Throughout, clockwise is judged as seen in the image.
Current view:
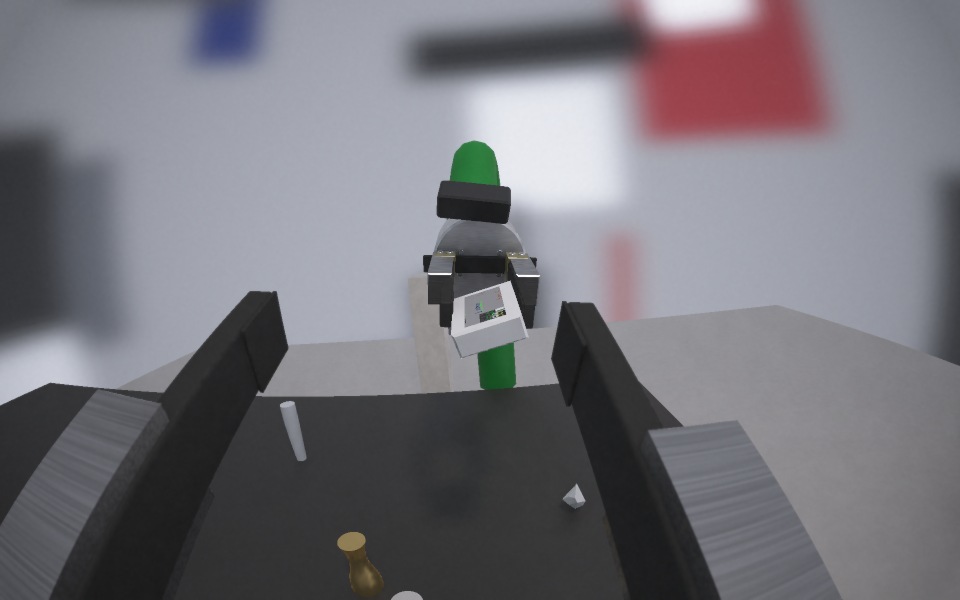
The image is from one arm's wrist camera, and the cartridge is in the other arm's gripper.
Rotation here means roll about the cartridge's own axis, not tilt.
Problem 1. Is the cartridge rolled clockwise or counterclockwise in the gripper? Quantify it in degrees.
counterclockwise, 20°

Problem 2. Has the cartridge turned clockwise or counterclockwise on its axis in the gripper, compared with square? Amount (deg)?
counterclockwise, 20°
